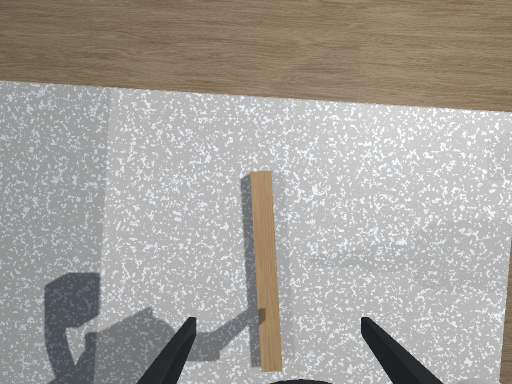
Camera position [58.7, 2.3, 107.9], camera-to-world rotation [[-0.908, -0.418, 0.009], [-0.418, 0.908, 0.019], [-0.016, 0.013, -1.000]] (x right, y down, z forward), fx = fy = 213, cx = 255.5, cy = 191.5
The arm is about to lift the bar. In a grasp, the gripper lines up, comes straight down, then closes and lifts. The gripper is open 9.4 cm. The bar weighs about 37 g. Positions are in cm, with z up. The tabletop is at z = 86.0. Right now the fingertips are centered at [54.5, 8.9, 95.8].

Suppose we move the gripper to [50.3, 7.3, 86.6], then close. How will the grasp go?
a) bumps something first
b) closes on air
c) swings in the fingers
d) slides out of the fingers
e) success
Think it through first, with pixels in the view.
Open fingertips: [267, 269] and [362, 269]
Their height above the table: 0.6 cm
Way in: a finger hits the bar at [264, 277].
Answer: a

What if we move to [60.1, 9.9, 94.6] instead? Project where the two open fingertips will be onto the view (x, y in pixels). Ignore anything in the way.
[115, 290] and [263, 289]

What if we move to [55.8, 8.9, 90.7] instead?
[200, 278] and [316, 278]

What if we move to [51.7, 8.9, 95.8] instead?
[240, 346] and [406, 346]

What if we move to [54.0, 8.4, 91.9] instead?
[220, 289] and [345, 289]
